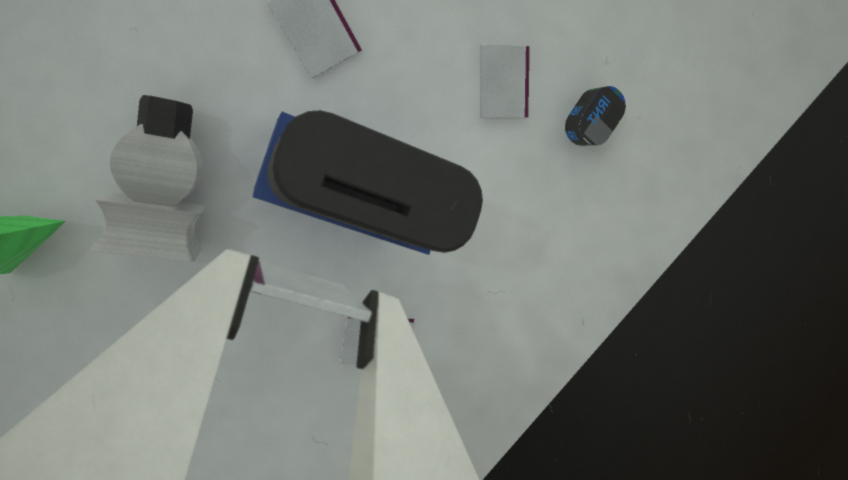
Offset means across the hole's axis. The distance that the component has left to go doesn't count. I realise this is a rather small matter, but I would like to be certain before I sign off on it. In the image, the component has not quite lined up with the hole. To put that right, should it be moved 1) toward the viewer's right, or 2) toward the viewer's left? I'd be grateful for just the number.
1
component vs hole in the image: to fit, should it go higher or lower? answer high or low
high
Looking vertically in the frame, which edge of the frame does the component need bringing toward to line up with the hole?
The top edge
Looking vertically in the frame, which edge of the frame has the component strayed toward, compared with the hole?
The bottom edge
